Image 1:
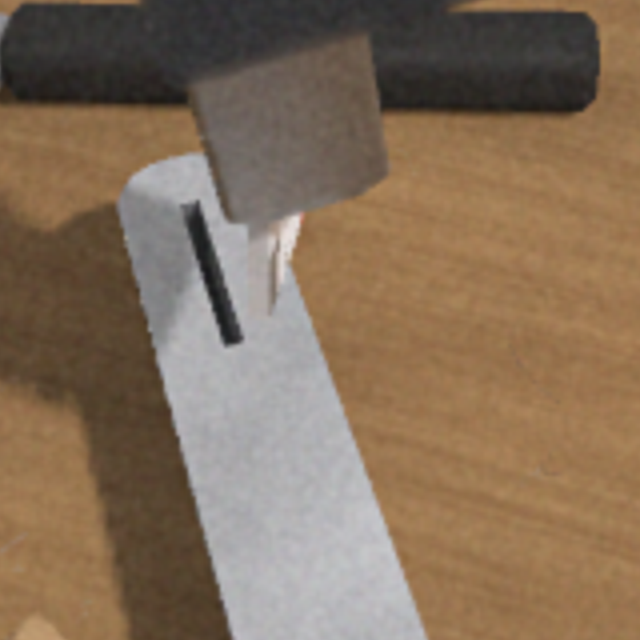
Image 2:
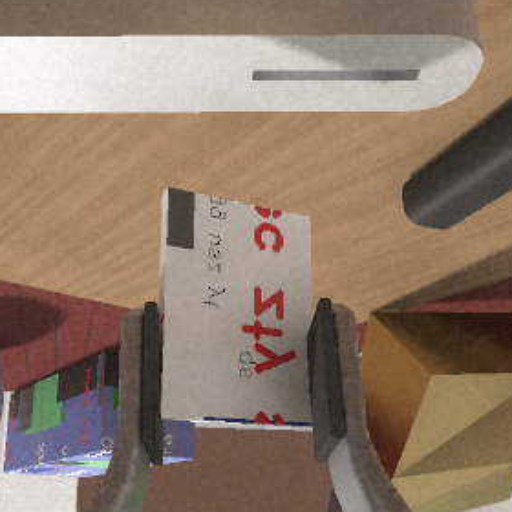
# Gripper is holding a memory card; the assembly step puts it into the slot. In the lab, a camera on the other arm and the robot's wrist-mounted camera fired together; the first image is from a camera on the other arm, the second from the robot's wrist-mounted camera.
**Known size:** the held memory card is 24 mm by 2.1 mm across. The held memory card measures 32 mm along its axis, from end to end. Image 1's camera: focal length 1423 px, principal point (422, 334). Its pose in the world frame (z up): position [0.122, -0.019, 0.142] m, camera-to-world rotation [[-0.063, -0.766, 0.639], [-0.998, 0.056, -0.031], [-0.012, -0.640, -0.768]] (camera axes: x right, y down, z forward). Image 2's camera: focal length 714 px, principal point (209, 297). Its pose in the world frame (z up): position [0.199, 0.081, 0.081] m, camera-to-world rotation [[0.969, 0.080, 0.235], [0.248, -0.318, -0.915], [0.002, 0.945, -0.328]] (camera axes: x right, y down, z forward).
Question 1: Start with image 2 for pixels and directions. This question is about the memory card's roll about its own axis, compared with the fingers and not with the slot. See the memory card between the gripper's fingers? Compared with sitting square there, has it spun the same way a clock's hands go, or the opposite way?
It has spun the same way as a clock's hands, by 28°.
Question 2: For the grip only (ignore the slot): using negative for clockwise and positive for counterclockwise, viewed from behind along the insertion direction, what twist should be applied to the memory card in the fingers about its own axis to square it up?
28°
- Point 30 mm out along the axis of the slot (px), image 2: (349, 265)
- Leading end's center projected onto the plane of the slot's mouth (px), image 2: (237, 104)
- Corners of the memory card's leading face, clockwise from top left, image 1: (301, 160), (320, 163), (269, 322), (248, 318)
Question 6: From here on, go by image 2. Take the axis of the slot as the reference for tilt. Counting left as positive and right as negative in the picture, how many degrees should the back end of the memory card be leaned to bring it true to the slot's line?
-2°
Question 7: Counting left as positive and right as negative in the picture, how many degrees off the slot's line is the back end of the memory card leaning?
2°
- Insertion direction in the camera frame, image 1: [0.01, 0.64, 0.77]
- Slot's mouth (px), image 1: (210, 270)
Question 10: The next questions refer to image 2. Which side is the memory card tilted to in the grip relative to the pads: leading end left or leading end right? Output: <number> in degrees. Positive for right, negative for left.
2
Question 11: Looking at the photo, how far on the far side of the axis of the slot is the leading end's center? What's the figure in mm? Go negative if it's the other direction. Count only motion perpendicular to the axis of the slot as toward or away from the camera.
5.4
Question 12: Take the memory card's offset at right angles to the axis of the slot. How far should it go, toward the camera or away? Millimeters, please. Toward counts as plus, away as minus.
+5.4 mm
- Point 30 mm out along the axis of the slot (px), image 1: (174, 75)
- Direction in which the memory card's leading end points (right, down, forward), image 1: [-0.08, 0.65, 0.76]
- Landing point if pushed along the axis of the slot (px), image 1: (299, 341)
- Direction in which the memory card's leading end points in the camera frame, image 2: [0.02, -0.97, 0.24]
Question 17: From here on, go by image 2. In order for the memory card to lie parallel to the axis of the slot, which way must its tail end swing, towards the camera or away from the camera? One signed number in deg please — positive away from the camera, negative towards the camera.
-5
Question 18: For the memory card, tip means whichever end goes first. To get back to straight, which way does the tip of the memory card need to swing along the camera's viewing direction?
Away from the camera
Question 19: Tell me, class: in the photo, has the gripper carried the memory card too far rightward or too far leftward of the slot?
It has carried it too far leftward.
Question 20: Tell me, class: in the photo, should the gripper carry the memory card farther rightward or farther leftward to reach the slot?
It should carry it farther rightward.
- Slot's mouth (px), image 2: (335, 75)
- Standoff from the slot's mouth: 17.3 mm
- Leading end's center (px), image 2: (239, 204)
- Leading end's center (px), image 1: (286, 237)
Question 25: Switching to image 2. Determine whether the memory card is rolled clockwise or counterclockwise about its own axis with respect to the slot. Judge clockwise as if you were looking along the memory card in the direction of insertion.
Clockwise
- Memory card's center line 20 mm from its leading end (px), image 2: (238, 337)
